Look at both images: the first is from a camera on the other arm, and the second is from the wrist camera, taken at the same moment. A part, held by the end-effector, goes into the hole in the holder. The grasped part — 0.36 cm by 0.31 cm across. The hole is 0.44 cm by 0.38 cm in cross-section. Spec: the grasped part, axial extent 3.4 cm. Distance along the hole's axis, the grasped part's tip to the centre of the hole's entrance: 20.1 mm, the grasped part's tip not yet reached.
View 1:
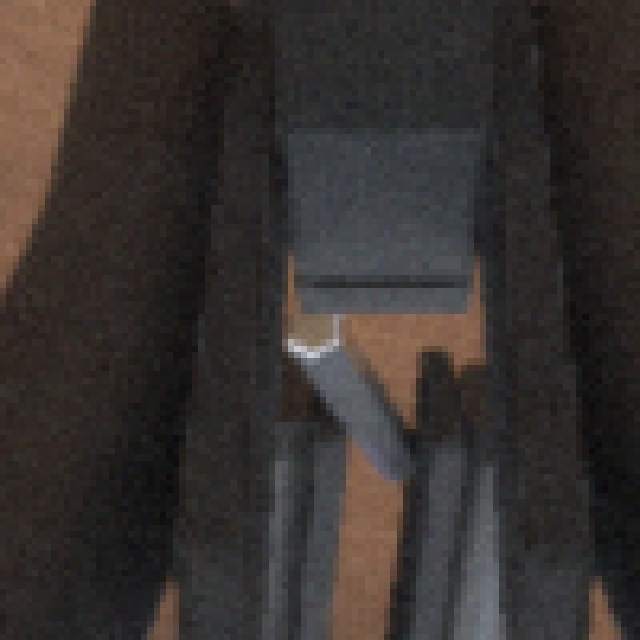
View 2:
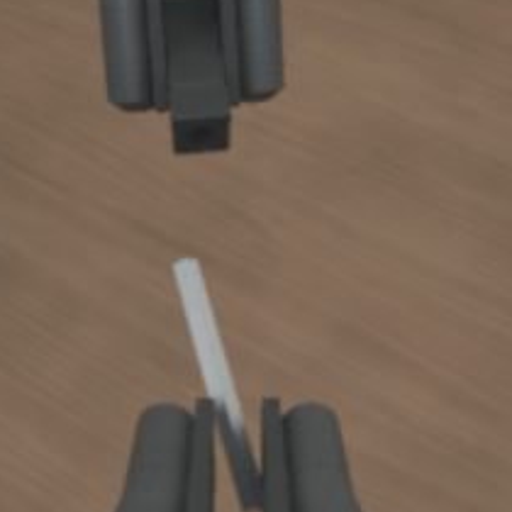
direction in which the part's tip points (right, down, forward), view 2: [-0.27, -0.81, 0.52]
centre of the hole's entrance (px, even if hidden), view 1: (384, 230)
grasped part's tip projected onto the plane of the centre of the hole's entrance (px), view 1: (301, 220)
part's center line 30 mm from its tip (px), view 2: (247, 482)

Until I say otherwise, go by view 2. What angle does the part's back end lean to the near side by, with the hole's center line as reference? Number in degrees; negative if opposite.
1
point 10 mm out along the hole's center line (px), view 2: (208, 194)
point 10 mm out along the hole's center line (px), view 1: (384, 287)
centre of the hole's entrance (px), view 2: (201, 136)
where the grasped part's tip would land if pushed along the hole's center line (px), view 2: (173, 140)
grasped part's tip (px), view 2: (184, 264)
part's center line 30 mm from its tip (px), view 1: (392, 448)

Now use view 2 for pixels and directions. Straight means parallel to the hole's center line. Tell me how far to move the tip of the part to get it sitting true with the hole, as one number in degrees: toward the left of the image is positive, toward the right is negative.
-9°

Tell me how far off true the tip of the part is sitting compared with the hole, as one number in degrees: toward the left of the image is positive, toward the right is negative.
9°
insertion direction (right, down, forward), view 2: [-0.12, -0.85, 0.52]
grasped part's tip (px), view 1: (313, 327)

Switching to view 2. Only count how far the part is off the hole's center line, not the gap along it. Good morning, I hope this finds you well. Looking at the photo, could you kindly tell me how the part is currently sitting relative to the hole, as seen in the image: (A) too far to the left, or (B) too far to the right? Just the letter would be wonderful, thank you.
A

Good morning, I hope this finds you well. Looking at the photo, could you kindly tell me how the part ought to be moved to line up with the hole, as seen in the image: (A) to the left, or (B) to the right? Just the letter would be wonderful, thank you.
B
